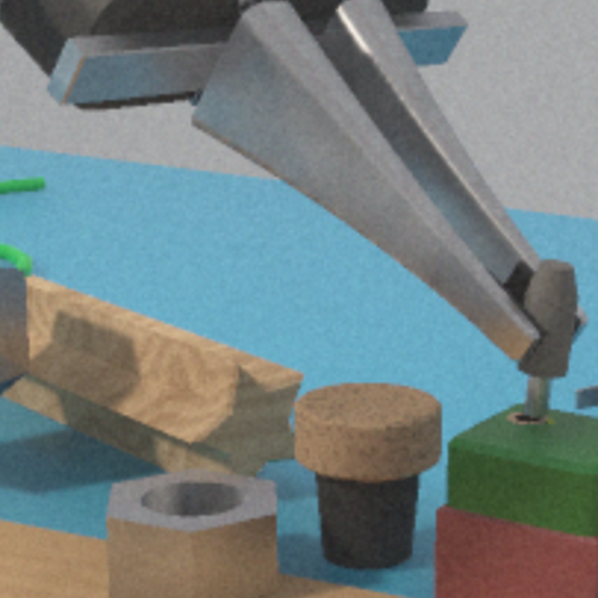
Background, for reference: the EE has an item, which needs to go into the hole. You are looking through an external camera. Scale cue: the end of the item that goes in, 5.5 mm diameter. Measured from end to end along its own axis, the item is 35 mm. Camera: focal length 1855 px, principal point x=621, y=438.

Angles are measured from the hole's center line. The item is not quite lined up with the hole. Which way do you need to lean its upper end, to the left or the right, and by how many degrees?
To the left, 6°

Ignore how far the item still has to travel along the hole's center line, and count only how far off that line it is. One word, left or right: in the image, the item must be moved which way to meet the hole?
left
